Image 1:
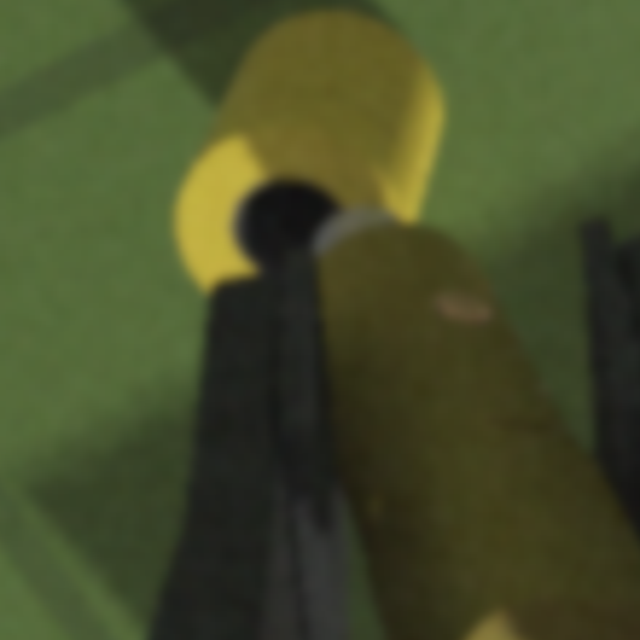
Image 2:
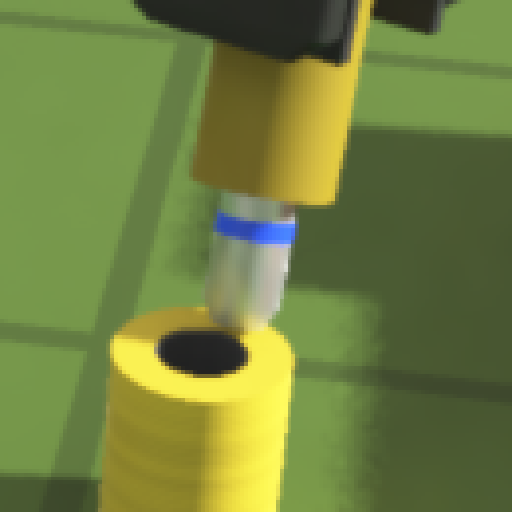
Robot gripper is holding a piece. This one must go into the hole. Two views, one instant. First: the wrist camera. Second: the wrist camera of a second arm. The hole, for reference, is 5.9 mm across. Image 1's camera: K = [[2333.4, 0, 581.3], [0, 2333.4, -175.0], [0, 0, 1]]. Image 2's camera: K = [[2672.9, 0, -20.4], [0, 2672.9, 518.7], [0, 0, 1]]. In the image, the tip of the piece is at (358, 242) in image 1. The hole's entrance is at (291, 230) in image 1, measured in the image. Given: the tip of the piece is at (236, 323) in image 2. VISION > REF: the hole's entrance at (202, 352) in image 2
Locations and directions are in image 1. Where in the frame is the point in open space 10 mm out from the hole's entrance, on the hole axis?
(252, 335)

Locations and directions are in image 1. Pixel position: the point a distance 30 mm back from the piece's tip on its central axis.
(486, 532)

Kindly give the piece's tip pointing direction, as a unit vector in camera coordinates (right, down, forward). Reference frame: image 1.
[-0.26, -0.21, 0.94]

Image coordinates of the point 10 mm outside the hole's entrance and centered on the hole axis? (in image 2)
(215, 218)

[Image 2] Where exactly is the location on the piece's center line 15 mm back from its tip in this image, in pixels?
(277, 100)

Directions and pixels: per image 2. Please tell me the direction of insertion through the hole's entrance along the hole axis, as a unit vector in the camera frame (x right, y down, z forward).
[-0.04, 0.82, 0.57]

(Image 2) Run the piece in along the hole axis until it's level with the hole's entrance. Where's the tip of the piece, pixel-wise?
(235, 333)

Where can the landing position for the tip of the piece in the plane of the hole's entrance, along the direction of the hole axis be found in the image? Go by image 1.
(360, 235)

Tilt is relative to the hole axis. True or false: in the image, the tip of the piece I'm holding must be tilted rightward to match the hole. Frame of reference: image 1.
True

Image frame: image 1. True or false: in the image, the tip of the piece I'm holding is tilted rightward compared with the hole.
False

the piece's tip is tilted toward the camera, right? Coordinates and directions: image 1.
no

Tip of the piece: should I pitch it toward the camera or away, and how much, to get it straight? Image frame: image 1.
Toward, 13°

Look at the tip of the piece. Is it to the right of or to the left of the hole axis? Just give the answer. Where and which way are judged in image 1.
right

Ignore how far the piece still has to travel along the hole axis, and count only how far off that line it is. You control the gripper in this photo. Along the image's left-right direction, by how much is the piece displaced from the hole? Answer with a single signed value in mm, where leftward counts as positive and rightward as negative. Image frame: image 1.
-3 mm

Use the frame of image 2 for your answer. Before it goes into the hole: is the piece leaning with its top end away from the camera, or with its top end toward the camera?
away

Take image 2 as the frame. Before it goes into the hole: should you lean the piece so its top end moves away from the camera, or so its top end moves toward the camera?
toward
